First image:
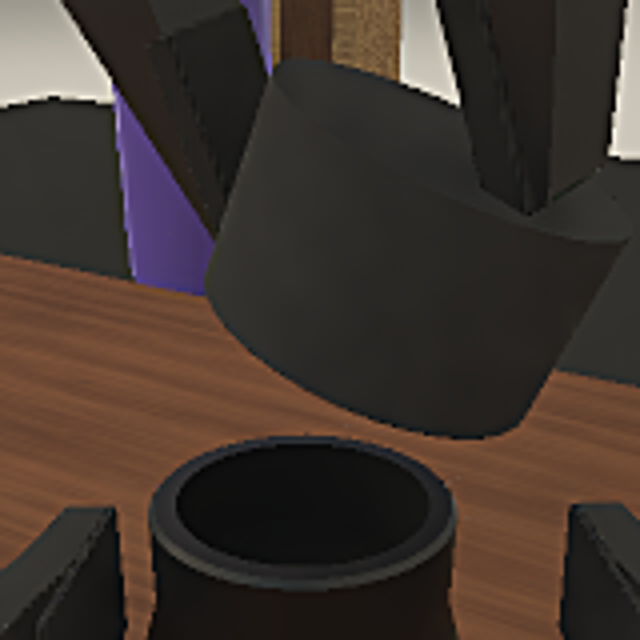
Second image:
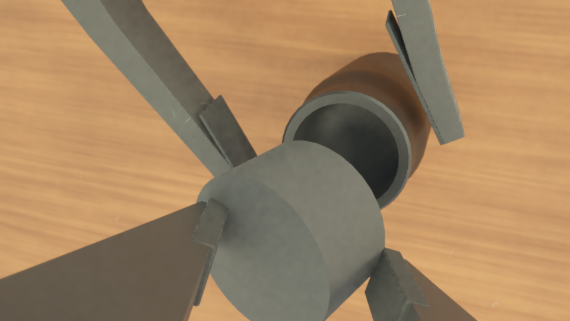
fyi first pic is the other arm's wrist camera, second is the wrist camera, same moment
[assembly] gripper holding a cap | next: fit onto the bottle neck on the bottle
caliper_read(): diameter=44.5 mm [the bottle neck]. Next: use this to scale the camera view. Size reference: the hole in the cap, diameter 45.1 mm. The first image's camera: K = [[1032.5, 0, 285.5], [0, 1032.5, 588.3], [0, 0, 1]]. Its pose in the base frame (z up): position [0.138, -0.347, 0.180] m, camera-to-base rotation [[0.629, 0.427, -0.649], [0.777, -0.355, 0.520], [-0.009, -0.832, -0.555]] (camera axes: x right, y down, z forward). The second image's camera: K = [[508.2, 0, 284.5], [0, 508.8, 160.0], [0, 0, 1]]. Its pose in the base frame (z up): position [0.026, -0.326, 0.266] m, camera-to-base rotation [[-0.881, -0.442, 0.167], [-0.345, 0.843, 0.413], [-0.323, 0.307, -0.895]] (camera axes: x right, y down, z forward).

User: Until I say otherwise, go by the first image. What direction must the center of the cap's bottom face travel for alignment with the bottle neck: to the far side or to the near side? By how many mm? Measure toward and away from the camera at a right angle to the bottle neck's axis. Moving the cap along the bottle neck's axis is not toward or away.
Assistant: 9.7 mm to the near side

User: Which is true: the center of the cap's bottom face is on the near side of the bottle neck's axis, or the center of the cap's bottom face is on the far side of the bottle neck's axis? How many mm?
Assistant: 9.7 mm to the far side

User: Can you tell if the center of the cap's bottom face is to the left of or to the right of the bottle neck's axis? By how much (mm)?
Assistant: 9.1 mm right

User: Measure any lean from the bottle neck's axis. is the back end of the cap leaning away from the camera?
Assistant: no

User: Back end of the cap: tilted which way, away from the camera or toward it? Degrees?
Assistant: Toward the camera, 4°

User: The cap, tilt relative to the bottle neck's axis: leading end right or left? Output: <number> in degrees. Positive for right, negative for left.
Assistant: -21

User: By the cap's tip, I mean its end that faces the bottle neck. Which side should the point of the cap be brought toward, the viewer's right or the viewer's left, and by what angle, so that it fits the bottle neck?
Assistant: The viewer's right, 21°
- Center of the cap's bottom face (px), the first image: [369, 337]
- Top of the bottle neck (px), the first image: [302, 498]
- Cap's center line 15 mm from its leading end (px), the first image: [414, 238]
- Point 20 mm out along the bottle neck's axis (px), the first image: [302, 366]
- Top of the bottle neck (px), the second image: [343, 157]
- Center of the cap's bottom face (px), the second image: [315, 215]
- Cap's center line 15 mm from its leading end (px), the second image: [284, 237]
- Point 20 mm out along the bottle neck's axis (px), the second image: [328, 177]
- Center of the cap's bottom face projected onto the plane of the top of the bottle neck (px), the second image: [331, 191]
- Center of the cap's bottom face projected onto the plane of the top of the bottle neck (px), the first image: [364, 468]
